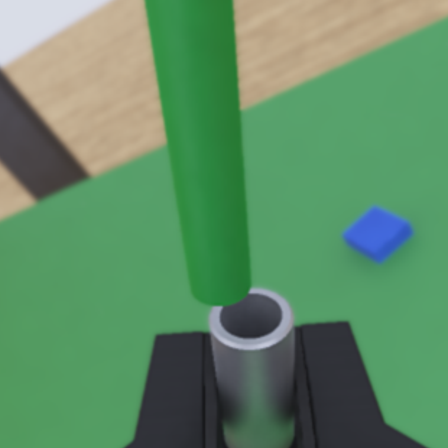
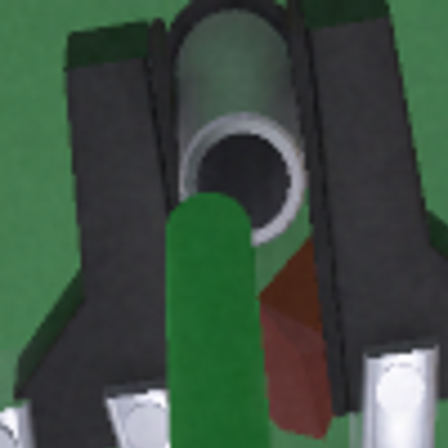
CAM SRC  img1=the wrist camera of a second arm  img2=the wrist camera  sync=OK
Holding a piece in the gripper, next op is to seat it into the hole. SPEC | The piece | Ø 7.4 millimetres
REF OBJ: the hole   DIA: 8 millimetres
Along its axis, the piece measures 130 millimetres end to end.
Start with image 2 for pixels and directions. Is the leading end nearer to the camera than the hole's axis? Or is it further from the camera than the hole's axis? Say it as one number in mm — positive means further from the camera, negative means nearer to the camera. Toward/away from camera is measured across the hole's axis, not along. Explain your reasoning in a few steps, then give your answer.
Image 2: leading end at (208, 238), hole at (243, 183)
Image 1: leading end at (220, 284), hole at (251, 315)
Let g be the gap along the axis, d the offset away from image 2's camera, and s the offset to the right in image 2
s ≈ -3.2 mm
In image 2 it looks 3.8 mm out along the axis: 0.34 g + 0.94 d + 0.02 s = 3.8
In image 1 it looks 3.9 mm out along the axis: 0.7 g - 0.71 d - 0.05 s = 3.9
Solving: g = 7.0 mm, d = 1.6 mm
Final answer: 1.6
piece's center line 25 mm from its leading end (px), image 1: (197, 78)
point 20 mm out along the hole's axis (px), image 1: (241, 180)
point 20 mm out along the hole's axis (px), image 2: (251, 282)
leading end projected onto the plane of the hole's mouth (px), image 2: (207, 206)
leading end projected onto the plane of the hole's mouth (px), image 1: (225, 324)
